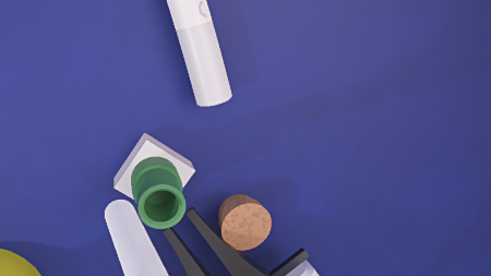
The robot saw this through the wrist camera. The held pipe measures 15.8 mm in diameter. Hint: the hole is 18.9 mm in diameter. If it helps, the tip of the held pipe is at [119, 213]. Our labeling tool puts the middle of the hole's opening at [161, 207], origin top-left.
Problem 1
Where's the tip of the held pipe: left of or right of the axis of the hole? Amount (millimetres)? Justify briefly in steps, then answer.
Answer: Tip at [119, 213], hole at [161, 207]
Gap along the axis ≈ 5.7 mm
Pushed straight in, it lands at [119, 209]
Its miss has a component of 42.2 px left
Scale that way ≈ 1.88 px/mm
Offset = 42.2 / 1.88 = 22.4 mm
Final answer: 22.4 mm left
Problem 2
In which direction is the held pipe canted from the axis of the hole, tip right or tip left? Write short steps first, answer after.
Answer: Tip at [119, 213]
50 mm back along its center line: [140, 263]
If it were straight, that would be at [121, 264]
The difference has a component of 19.7 px right
At about 2.41 px/mm, that's 19.7 / 2.41 = 8.2 mm
Its rear end leans asin(8.2 / 50) = 9° that way, so its tip points left
Final answer: left
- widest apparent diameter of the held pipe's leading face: 30 px
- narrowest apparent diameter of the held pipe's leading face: 27 px
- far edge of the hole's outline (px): [163, 223]
